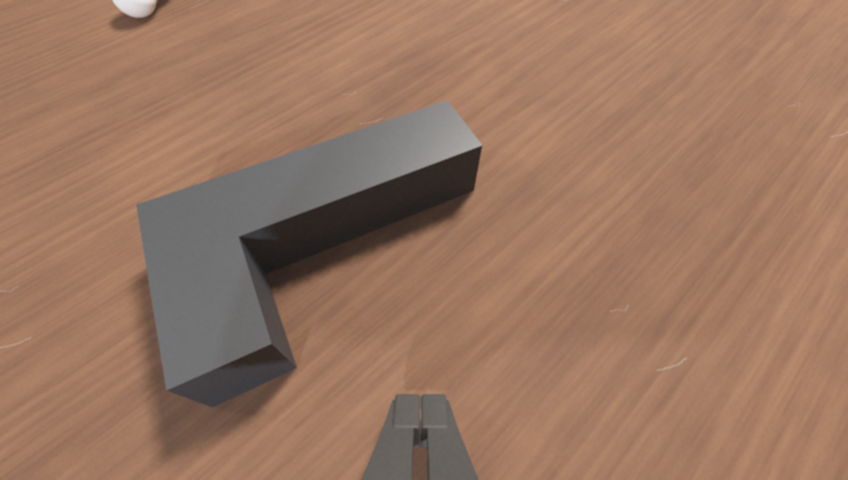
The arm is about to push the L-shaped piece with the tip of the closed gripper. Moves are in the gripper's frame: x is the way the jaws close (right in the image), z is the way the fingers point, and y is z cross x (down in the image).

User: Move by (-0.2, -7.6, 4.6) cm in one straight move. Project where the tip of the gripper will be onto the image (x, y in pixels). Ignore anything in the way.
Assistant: (417, 160)

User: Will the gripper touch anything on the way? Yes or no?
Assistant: Yes
